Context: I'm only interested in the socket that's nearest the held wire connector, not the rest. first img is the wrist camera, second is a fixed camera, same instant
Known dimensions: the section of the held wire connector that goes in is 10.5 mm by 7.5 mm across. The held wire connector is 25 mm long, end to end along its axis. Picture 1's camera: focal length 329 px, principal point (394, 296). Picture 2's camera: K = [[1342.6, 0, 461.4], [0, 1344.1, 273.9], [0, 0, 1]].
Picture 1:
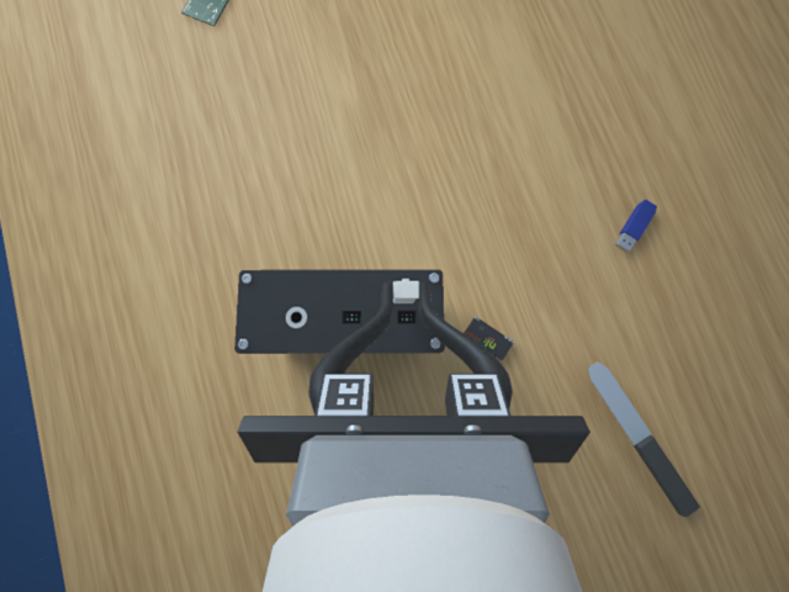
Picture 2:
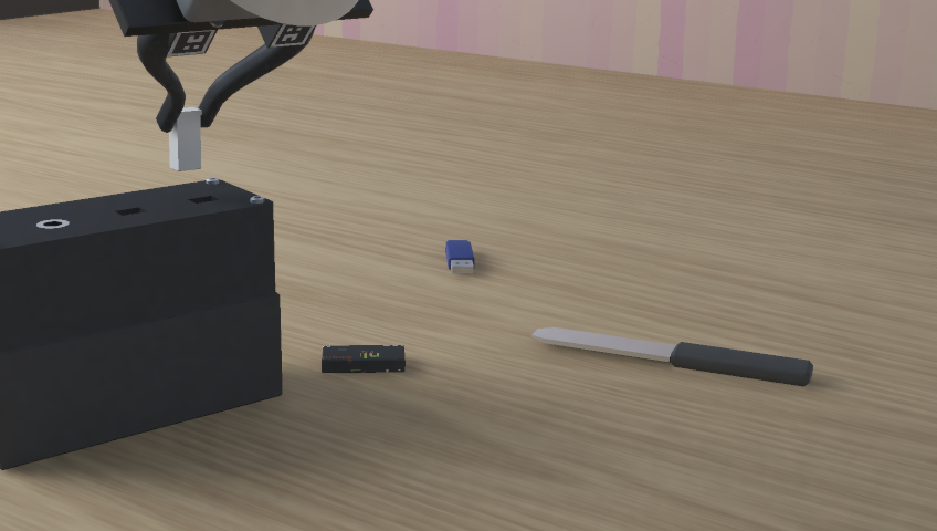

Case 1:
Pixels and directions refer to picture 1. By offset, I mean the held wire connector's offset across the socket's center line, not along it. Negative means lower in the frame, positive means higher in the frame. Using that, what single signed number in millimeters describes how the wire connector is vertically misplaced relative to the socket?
+10.4 mm
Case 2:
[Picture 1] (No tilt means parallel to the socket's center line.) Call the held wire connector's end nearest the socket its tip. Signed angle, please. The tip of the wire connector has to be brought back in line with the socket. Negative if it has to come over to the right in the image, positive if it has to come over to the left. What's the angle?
-2°
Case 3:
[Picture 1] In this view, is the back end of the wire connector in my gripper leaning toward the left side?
No
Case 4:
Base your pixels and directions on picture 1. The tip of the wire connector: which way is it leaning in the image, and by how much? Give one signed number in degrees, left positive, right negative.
2°
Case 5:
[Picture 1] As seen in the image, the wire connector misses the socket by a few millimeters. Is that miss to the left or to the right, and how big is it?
To the left, 2.4 mm
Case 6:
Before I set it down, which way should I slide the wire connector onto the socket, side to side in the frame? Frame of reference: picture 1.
Right
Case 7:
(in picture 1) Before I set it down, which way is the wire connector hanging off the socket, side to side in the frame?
Left
